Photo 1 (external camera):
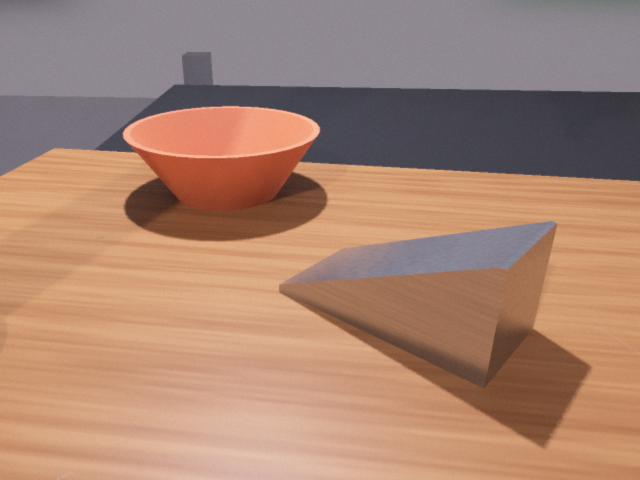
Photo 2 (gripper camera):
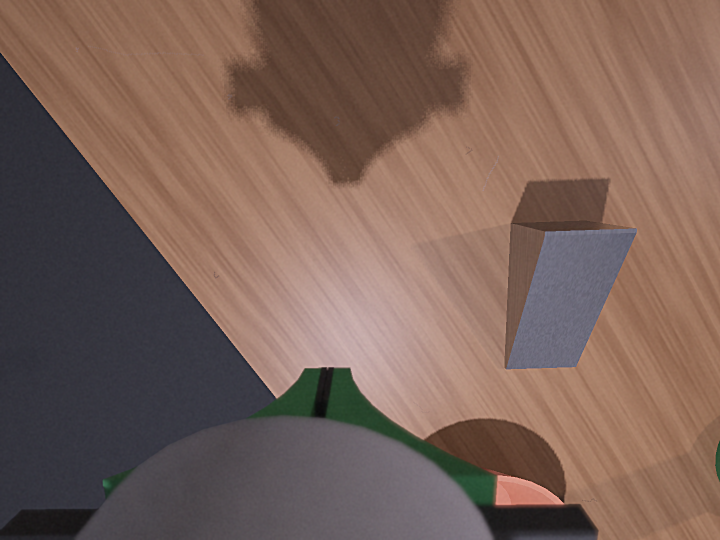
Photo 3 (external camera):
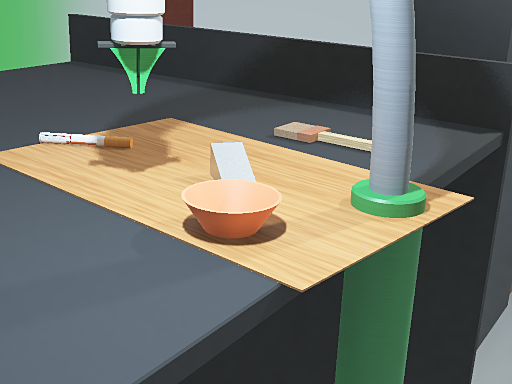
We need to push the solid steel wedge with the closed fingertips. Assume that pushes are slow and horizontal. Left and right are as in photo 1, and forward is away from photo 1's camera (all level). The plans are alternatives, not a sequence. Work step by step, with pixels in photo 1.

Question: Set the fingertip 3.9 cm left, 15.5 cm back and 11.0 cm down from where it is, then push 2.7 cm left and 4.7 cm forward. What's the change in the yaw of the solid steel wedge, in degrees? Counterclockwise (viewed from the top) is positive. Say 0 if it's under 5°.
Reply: Center of mass: (433, 287)
Path: (603, 426) to (463, 323)
The line of the push goes through the center of mass.
That leaves almost no lever to turn it.
Answer: 0

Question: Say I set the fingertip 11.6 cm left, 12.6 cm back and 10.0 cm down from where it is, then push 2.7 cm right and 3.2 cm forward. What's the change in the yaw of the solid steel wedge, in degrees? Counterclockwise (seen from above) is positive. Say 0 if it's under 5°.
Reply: Center of mass: (433, 287)
Path: (319, 328) to (392, 277)
Looking along the push, its line passes 1.2 cm left of the center of mass.
Pushing on the left turns it clockwise.
Answer: -13

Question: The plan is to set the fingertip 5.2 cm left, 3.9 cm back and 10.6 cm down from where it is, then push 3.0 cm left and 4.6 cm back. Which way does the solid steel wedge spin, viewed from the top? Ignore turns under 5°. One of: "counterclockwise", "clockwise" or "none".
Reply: Center of mass: (433, 287)
Path: (458, 228) to (408, 278)
Looking along the push, its line passes 1.2 cm right of the center of mass.
Pushing on the right turns it counterclockwise.
Answer: counterclockwise

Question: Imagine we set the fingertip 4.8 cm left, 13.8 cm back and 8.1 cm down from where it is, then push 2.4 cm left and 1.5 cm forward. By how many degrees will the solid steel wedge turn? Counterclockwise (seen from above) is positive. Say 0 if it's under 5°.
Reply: Center of mass: (433, 287)
Path: (567, 301) to (468, 273)
Looking along the push, its line passes 2.4 cm left of the center of mass.
Pushing on the left turns it clockwise.
Answer: -12

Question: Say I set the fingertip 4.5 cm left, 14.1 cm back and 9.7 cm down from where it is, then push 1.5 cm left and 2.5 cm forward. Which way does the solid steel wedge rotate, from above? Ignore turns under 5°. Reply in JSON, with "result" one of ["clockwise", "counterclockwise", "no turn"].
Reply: Center of mass: (433, 287)
Path: (569, 354) to (491, 305)
Looking along the push, its line passes 0.1 cm right of the center of mass.
That leaves almost no lever to turn it.
Answer: {"result": "no turn"}
